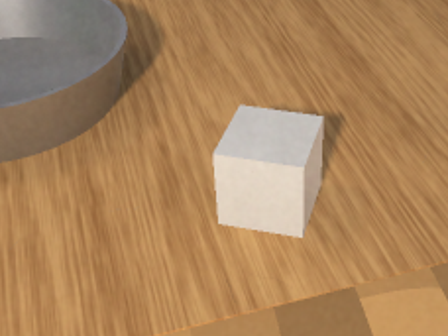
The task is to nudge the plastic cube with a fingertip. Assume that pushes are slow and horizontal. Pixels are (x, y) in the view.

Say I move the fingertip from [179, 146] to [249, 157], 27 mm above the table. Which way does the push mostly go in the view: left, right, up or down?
right

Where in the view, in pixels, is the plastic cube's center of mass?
[270, 170]

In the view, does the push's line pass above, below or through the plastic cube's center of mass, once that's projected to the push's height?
Through it

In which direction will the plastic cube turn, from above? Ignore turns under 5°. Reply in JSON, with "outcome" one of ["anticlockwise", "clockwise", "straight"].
{"outcome": "straight"}
